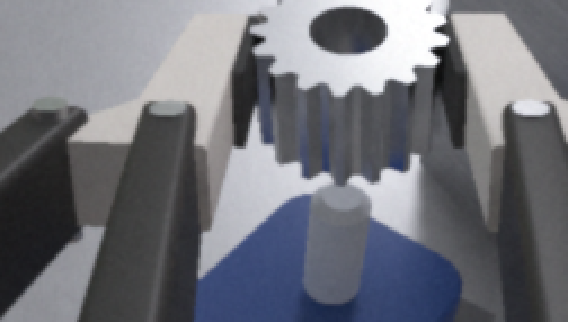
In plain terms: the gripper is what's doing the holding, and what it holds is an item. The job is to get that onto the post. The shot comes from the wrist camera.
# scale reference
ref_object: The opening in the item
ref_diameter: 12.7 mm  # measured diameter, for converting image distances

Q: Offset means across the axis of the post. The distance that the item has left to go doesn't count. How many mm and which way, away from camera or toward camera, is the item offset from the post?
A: 3.3 mm away from the camera.
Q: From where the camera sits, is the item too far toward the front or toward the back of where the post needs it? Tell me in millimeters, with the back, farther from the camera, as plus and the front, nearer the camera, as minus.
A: +3.3 mm
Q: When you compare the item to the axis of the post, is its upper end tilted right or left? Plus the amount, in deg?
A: 5° left
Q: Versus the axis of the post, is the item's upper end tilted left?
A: Yes
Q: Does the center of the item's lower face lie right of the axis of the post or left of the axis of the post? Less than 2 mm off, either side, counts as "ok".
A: ok
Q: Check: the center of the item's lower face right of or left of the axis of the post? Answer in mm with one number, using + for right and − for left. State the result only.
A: -0.5
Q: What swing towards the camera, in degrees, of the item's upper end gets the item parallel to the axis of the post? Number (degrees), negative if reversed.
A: -1
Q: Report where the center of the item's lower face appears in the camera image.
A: x=348, y=119
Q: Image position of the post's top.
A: x=342, y=196
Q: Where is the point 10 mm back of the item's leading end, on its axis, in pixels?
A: x=348, y=75
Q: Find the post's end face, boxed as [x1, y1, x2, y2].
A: [322, 182, 361, 210]
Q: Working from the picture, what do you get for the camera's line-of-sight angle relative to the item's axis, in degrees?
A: 46
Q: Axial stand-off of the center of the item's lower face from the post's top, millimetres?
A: 15.6 mm
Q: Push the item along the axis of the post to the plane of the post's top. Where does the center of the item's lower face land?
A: x=341, y=182
